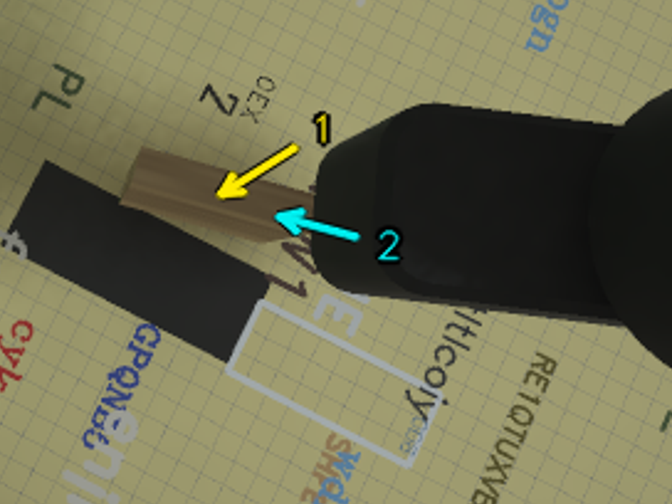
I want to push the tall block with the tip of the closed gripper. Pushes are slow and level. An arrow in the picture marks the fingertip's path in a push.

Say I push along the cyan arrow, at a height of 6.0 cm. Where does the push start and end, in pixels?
From (355, 236) to (280, 216)

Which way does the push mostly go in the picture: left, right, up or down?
left

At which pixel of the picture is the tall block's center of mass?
(208, 200)

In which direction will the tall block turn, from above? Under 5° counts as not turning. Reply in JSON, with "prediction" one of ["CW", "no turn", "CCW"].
{"prediction": "no turn"}
